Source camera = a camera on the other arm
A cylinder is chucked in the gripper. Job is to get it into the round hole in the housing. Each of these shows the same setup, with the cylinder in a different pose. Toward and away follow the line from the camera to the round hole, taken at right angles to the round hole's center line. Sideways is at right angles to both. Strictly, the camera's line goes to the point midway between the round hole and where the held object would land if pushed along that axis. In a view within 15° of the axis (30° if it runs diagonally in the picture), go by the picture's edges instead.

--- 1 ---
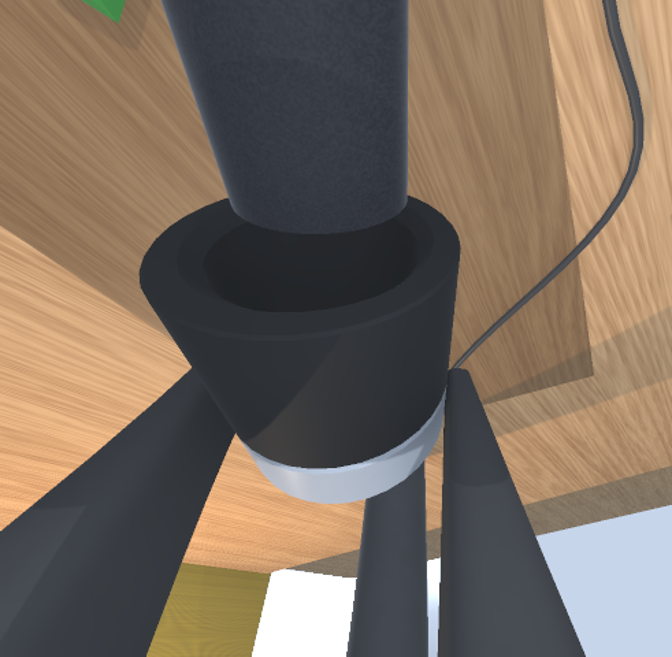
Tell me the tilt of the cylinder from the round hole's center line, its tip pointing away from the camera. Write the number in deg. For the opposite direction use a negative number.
0
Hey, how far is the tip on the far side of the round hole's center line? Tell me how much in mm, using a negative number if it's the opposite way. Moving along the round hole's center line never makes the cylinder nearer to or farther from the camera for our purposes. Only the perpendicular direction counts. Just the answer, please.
6.3
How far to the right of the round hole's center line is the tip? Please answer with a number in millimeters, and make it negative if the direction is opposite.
2.2
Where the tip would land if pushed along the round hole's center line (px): [328, 215]

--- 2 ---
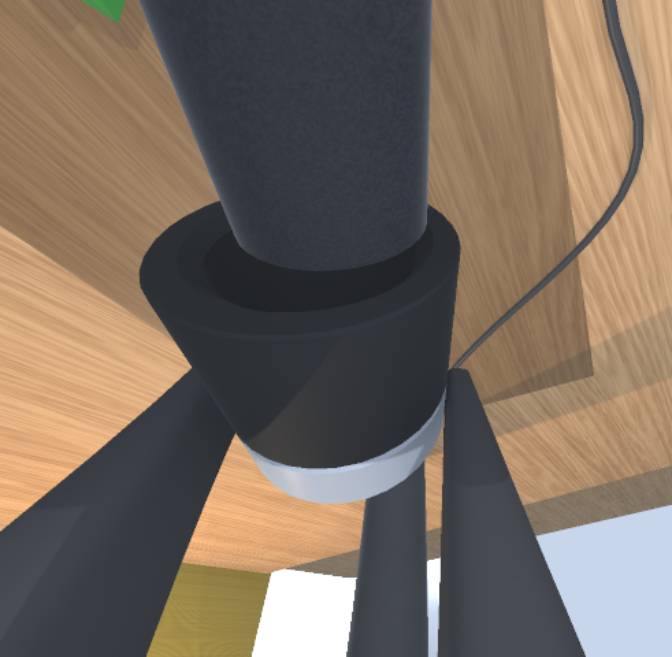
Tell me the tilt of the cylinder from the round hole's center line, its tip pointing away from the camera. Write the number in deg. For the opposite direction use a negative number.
2
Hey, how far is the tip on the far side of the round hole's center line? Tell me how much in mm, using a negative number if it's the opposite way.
-1.2
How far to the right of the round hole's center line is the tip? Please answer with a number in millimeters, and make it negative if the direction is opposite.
3.0
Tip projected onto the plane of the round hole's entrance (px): [339, 237]

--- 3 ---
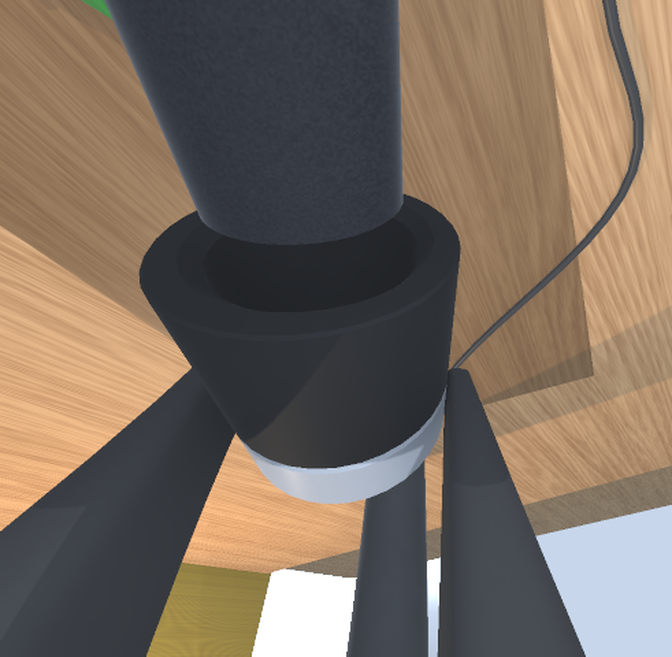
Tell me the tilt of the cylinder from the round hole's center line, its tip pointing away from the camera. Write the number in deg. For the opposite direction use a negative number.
0
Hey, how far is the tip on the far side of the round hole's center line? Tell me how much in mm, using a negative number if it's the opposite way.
0.0
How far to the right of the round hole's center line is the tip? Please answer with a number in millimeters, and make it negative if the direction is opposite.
0.0
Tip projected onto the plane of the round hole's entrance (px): [316, 236]

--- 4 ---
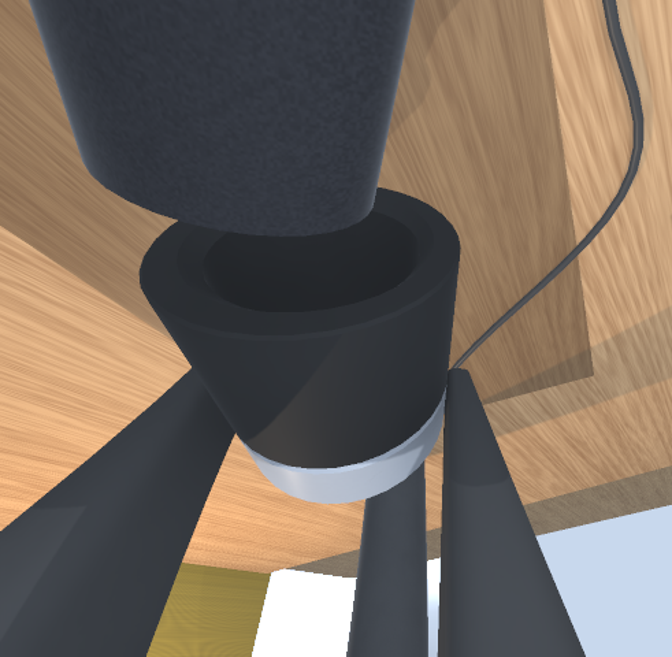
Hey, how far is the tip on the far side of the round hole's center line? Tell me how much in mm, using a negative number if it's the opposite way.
-6.3
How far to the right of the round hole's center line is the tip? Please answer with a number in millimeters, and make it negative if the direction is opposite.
-5.0
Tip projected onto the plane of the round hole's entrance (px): [281, 265]

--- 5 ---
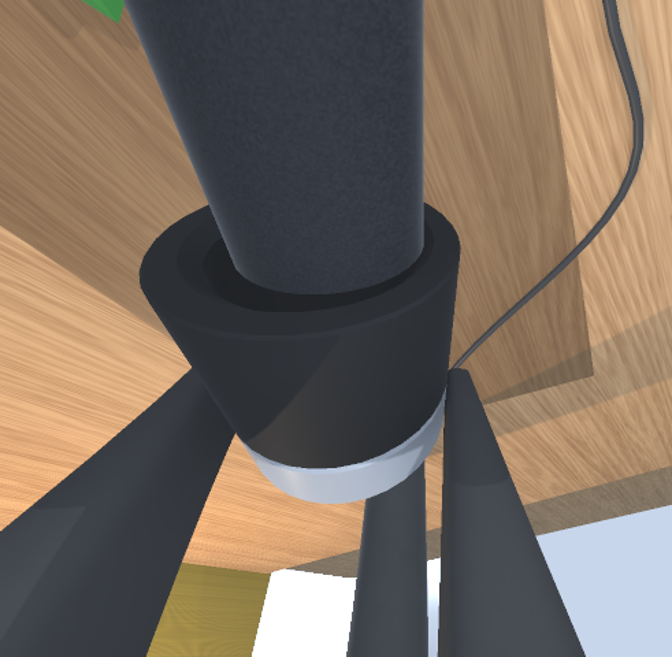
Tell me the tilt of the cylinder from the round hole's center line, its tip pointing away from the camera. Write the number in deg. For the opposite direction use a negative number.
-1
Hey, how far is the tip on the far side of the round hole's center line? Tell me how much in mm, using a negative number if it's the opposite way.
-2.8
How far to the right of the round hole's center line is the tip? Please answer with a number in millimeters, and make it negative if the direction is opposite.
2.1
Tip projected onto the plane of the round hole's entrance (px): [334, 244]

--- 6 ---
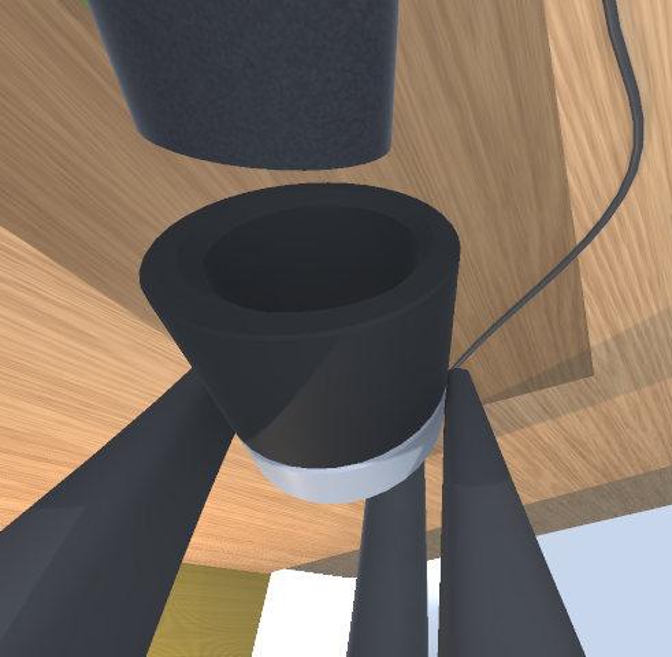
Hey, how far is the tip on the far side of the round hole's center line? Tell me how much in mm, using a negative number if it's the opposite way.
-1.3
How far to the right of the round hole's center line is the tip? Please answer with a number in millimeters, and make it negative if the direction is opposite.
-1.6
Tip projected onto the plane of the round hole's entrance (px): [305, 241]

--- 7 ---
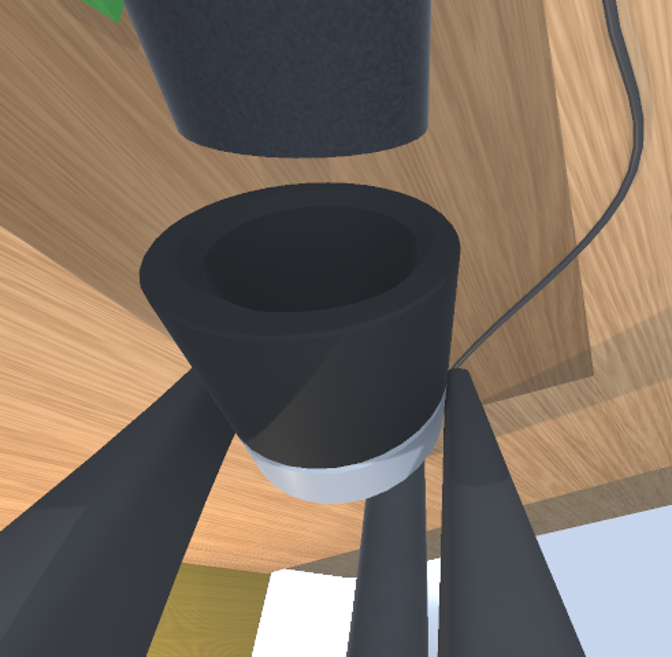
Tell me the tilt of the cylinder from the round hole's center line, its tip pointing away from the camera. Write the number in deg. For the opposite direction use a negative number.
1
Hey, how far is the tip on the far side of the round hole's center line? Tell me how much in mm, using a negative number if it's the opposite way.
-3.4
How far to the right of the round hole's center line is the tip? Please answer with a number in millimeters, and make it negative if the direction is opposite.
2.2
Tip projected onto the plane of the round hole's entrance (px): [334, 246]

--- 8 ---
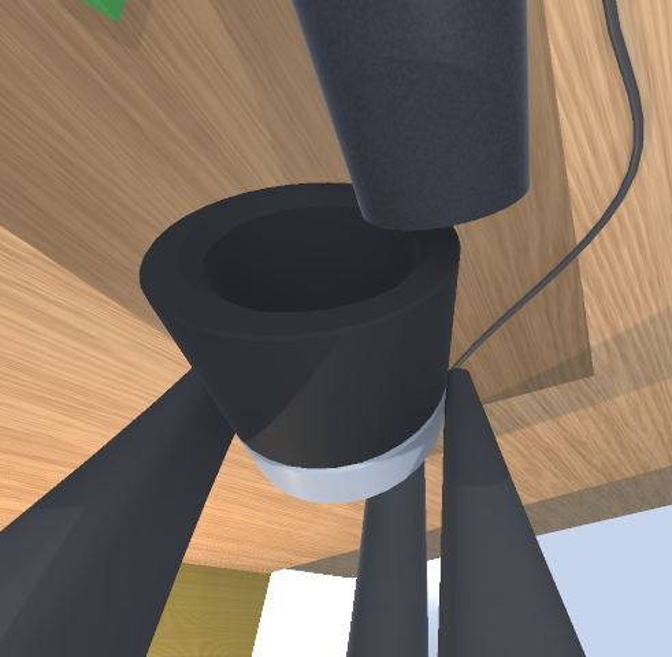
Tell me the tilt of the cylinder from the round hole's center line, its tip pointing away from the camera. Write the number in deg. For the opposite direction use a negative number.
-6
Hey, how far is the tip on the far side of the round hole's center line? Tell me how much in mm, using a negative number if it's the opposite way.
3.0
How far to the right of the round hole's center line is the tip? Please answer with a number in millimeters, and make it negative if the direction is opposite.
18.5
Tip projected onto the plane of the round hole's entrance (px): [442, 224]
